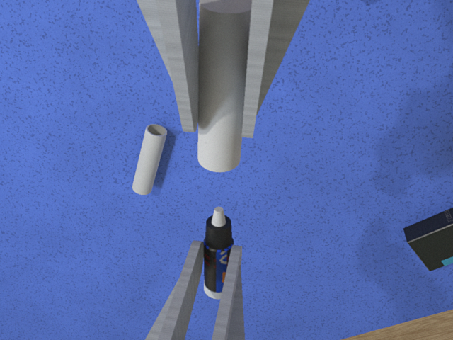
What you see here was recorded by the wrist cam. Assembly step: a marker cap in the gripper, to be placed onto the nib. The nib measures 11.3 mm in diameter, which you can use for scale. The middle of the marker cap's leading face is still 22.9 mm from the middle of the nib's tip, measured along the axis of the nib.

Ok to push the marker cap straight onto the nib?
Not yet. Swing the marker cap's tail end 9° further from the camera, pivoting on its leading end. Then guide it straight on.

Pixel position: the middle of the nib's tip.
(218, 209)

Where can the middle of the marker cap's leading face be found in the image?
(219, 158)

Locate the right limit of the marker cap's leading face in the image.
(240, 159)

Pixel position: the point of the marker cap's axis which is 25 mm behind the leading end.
(222, 99)

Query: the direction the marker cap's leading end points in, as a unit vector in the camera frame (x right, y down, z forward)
[-0.05, 0.75, 0.66]

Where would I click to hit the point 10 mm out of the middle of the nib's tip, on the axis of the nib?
(218, 188)

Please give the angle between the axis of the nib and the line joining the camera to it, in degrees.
52

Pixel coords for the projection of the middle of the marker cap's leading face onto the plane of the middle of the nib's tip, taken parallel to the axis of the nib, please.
(218, 209)

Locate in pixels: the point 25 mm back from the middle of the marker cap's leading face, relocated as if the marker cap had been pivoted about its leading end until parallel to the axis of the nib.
(219, 94)

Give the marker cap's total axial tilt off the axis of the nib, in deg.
9
